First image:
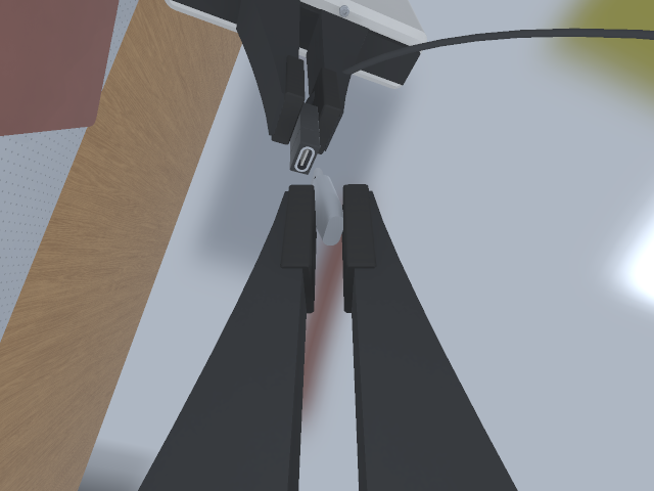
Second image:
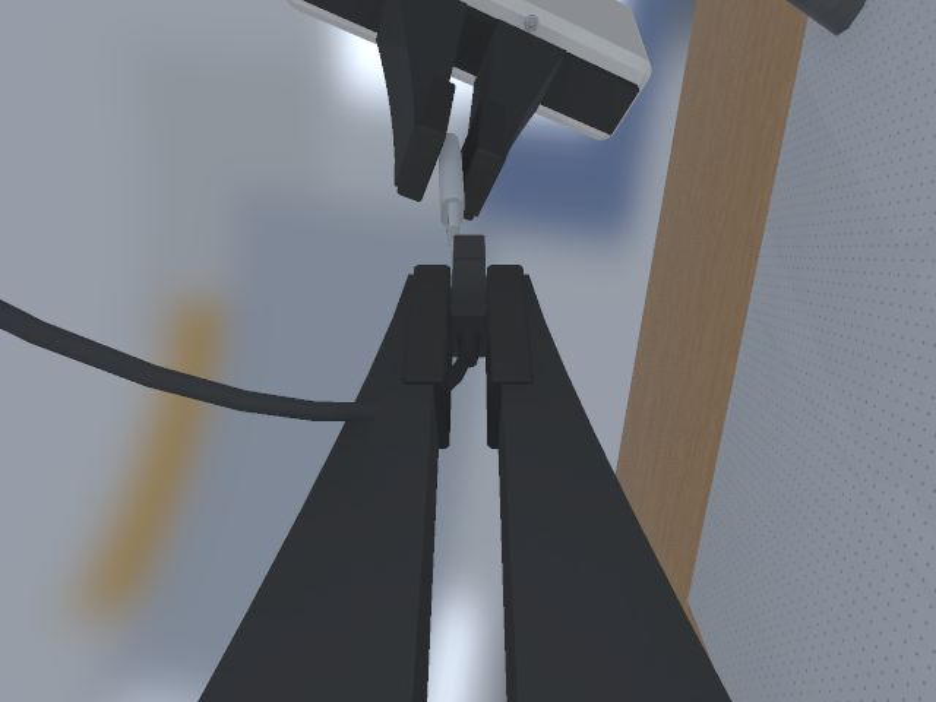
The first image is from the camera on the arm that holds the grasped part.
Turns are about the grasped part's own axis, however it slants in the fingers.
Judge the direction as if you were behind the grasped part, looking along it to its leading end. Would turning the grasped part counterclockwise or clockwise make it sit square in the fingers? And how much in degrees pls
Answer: counterclockwise, 16 degrees
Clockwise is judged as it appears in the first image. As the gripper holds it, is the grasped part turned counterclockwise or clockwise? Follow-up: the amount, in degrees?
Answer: clockwise, 16 degrees
